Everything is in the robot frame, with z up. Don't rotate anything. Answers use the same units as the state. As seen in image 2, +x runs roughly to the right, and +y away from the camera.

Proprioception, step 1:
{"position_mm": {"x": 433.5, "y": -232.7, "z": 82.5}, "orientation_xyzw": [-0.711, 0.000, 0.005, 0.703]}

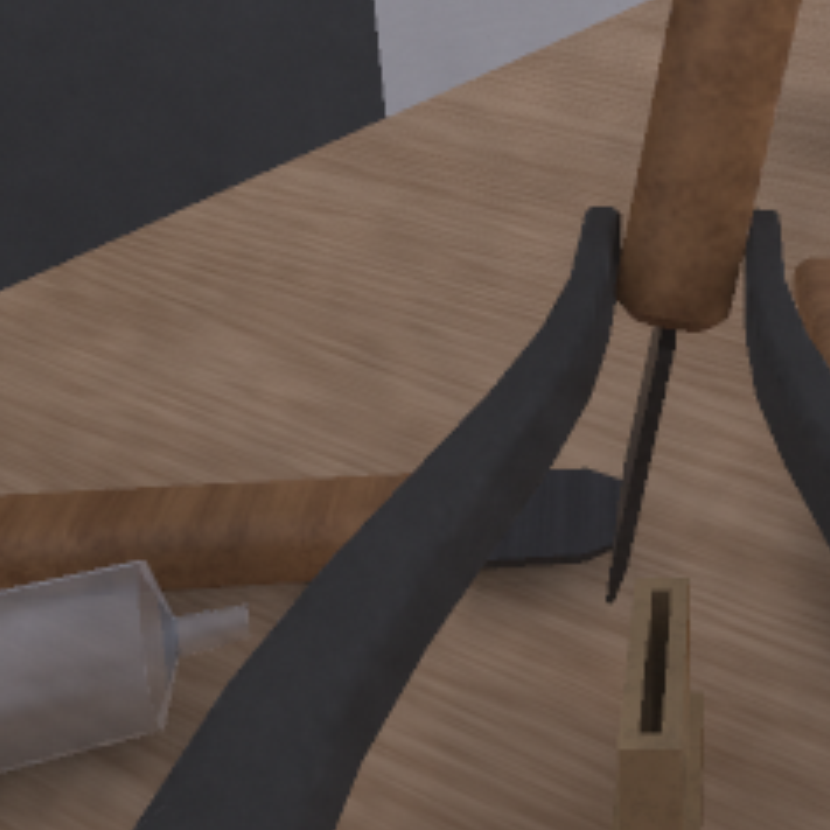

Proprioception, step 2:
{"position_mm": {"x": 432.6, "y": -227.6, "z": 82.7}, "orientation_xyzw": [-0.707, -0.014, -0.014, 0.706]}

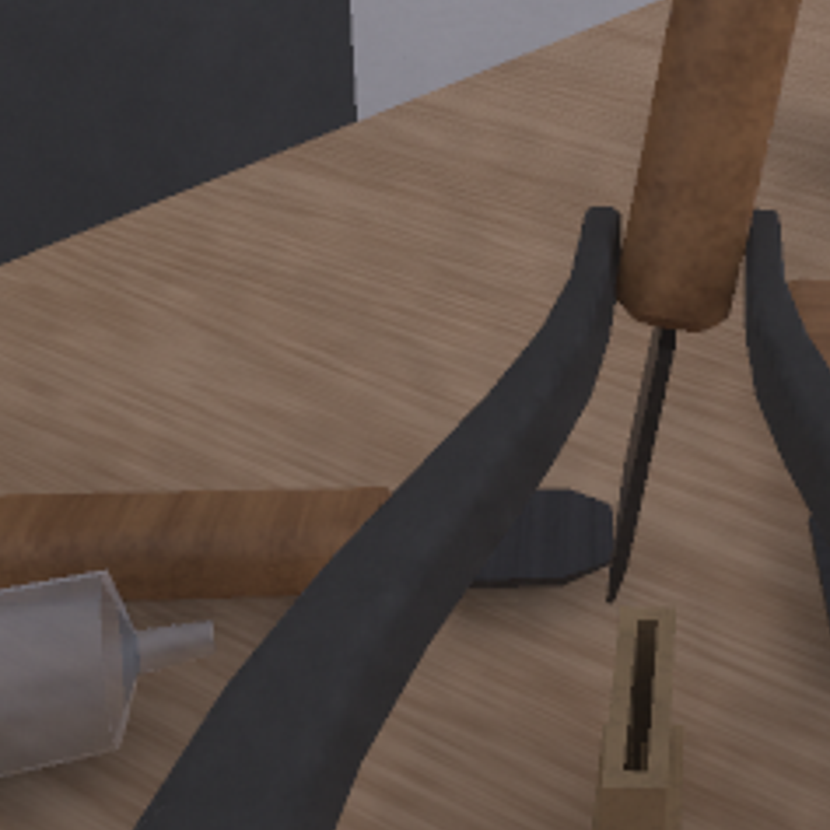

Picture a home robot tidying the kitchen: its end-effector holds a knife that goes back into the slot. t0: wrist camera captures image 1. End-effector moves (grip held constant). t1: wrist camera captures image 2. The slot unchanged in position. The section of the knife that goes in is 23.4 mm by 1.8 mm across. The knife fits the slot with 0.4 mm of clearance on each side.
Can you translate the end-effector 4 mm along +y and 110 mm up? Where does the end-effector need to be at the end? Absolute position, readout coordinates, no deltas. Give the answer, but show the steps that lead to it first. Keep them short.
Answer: Now at {"x": 432.6, "y": -227.6, "z": 82.7}
Move by {"x": 0.0, "y": 4.0, "z": 110.0}
x: 432.6 + 0.0 = 432.6
y: -227.6 + 4.0 = -223.6
z: 82.7 + 110.0 = 192.7
Final answer: {"x": 432.6, "y": -223.6, "z": 192.7}
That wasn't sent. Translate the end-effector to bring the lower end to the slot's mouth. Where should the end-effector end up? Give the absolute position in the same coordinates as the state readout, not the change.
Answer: {"x": 437.0, "y": -236.6, "z": 71.8}
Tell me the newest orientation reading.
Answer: [-0.707, -0.014, -0.014, 0.706]
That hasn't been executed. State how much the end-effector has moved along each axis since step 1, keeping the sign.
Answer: {"x": -0.9, "y": 5.1, "z": 0.2}
